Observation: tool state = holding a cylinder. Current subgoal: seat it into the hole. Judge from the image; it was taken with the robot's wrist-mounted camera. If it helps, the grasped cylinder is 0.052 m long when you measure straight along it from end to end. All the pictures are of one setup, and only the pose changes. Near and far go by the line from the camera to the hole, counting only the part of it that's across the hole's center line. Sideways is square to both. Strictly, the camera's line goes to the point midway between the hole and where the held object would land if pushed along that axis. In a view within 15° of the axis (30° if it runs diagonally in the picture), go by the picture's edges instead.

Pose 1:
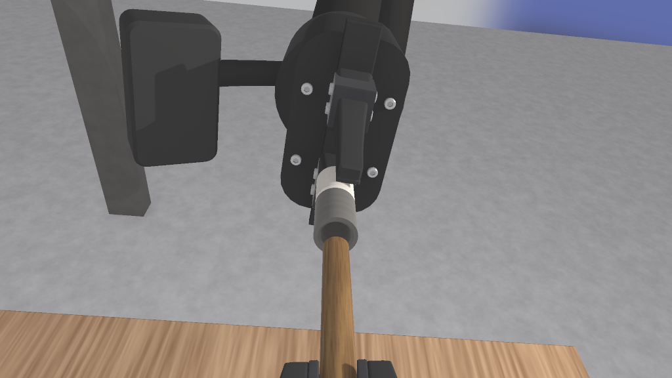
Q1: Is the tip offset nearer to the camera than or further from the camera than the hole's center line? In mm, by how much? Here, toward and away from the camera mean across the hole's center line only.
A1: 0.0 mm
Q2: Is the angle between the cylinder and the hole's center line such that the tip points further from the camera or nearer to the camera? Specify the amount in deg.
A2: 0.0 degrees
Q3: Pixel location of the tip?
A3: [335, 247]
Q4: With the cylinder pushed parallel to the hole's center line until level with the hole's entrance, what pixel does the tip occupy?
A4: [335, 236]

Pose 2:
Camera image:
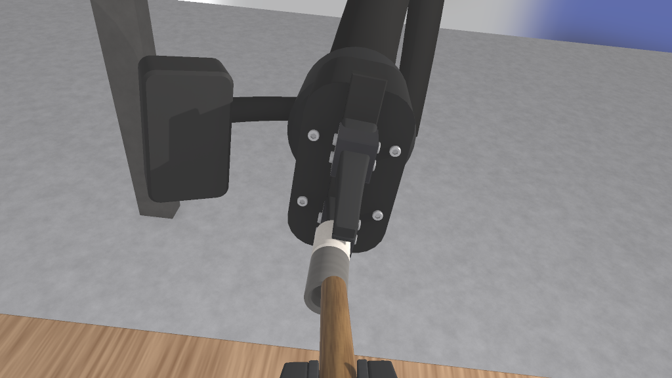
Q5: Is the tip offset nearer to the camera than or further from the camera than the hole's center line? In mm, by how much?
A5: Nearer, 5.8 mm
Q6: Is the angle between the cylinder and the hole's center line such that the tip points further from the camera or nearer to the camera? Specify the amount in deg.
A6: Further, 17.1 degrees
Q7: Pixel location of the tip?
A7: [333, 287]
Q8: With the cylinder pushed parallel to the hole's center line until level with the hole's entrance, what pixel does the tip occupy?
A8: [334, 284]

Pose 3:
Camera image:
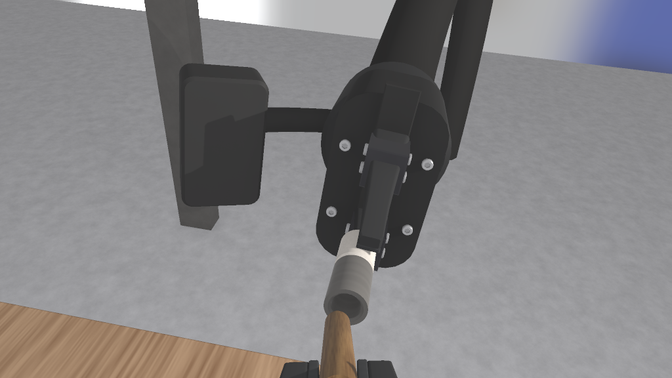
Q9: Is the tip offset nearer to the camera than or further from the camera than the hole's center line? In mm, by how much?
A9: Further, 4.3 mm
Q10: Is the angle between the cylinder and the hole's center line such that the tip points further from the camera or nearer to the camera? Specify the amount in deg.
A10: Further, 29.3 degrees
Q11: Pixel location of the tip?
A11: [337, 323]
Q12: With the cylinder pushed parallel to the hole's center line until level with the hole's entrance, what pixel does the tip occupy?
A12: [338, 318]

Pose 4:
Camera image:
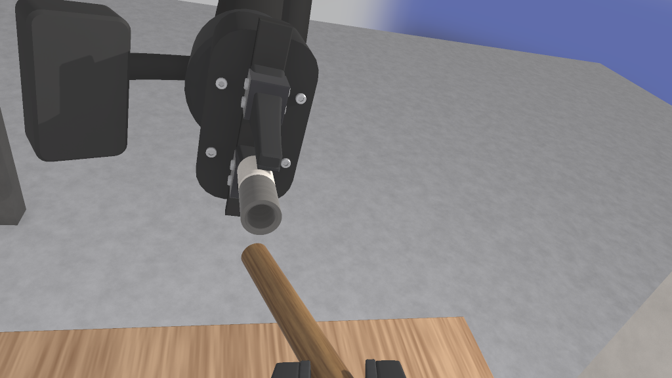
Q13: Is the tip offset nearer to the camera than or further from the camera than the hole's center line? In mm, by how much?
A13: Nearer, 3.5 mm
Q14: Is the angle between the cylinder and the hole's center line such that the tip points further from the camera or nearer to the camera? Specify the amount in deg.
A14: Nearer, 1.4 degrees
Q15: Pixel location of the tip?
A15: [254, 254]
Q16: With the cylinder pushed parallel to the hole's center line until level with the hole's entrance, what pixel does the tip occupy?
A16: [249, 209]

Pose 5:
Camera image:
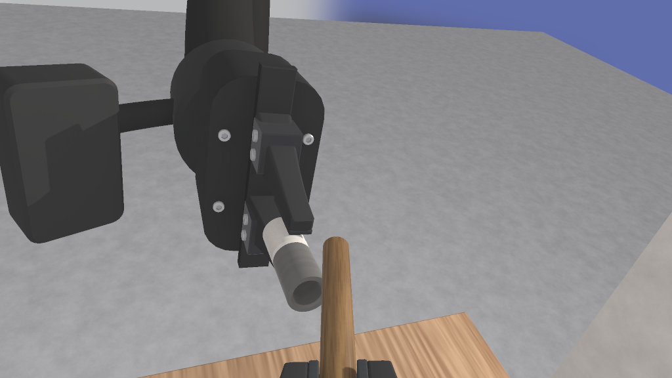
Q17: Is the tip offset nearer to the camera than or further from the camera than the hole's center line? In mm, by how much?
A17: Nearer, 12.3 mm
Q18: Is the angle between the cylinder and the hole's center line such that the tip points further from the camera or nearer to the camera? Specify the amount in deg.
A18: Further, 7.6 degrees
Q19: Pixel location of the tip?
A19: [335, 247]
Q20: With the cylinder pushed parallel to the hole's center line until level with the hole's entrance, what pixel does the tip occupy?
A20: [333, 244]

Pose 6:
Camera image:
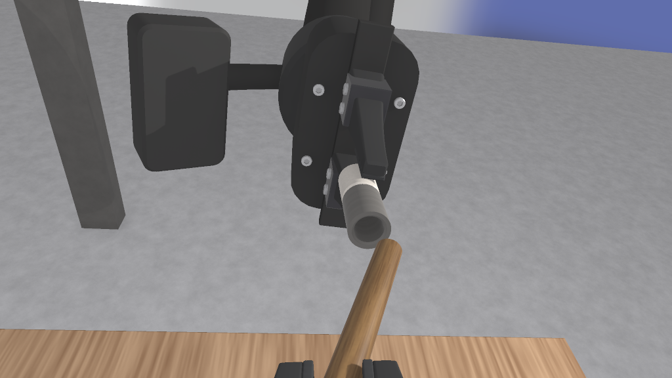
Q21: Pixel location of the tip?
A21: [388, 249]
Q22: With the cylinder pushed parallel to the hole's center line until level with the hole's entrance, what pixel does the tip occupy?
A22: [382, 229]

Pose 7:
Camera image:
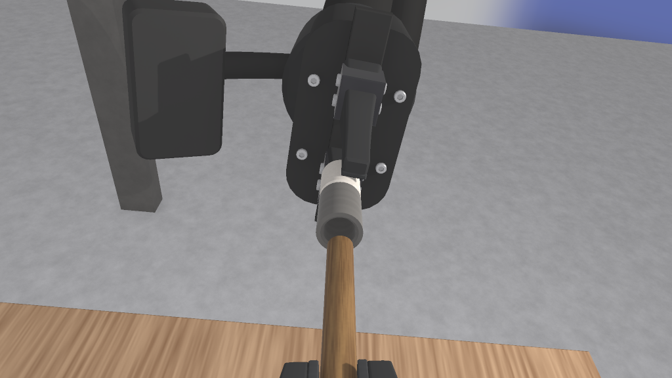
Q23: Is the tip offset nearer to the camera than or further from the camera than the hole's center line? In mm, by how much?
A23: Further, 4.4 mm
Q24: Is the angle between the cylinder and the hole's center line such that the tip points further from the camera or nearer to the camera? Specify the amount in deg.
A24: Nearer, 0.2 degrees
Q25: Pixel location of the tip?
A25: [340, 246]
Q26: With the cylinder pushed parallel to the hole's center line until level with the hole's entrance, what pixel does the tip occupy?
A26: [340, 246]

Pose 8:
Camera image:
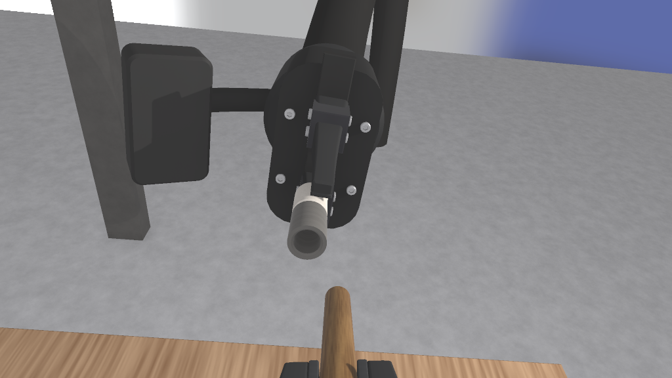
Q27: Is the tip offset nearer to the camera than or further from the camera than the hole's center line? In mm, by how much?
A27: Further, 5.2 mm
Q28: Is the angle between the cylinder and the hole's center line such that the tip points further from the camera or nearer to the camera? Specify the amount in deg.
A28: Further, 18.3 degrees
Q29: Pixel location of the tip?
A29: [337, 298]
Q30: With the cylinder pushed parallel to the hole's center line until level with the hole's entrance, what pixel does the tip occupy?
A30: [336, 257]
